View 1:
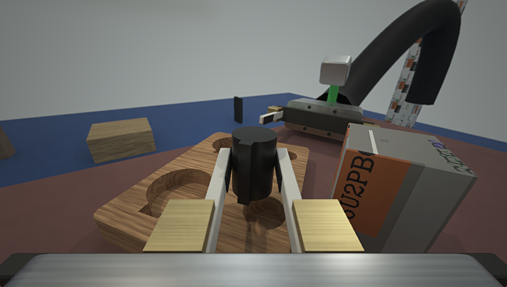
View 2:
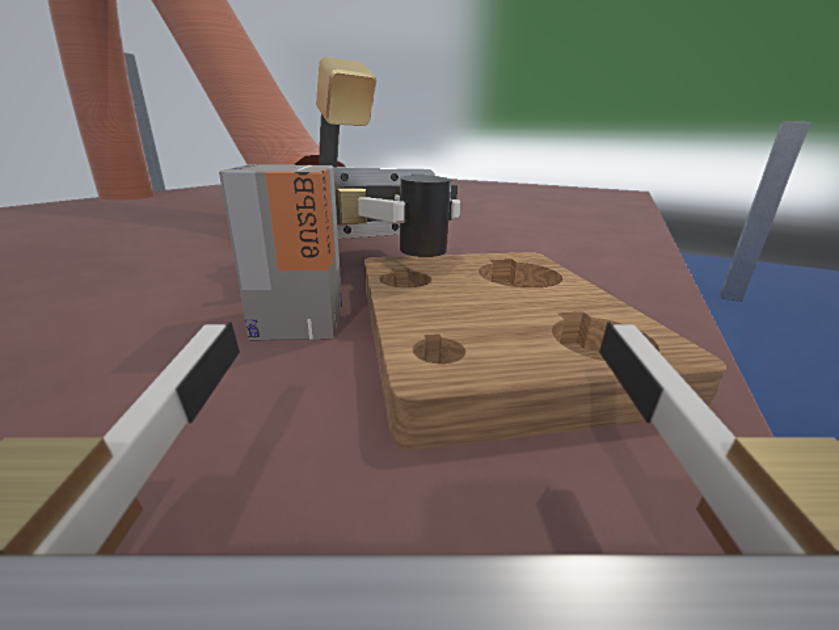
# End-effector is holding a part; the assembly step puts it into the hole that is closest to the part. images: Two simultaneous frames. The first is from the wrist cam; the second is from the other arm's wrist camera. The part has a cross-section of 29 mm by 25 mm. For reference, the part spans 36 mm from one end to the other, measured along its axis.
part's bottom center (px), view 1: [252, 187]
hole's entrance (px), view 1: [264, 210]
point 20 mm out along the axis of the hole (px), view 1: [266, 185]
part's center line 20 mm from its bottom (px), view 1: [253, 158]
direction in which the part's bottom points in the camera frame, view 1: [-0.04, 0.92, 0.39]
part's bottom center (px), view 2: [423, 249]
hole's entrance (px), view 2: [405, 278]
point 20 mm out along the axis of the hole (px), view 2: [405, 242]
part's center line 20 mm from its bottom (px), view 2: [424, 211]
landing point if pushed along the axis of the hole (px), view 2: [422, 278]
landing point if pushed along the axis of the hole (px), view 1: [251, 206]
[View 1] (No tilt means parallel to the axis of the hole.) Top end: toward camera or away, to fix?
toward
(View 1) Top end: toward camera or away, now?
away
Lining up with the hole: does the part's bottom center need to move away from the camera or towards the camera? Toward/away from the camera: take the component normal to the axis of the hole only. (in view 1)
towards
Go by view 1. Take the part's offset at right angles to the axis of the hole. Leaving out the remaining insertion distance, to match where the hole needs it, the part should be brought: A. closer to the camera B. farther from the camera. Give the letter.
A
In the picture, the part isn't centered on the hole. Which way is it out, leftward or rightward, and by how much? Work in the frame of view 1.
Leftward, 8.8 mm
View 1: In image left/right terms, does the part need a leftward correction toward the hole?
No
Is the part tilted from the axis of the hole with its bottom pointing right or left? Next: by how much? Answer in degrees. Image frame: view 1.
1° left
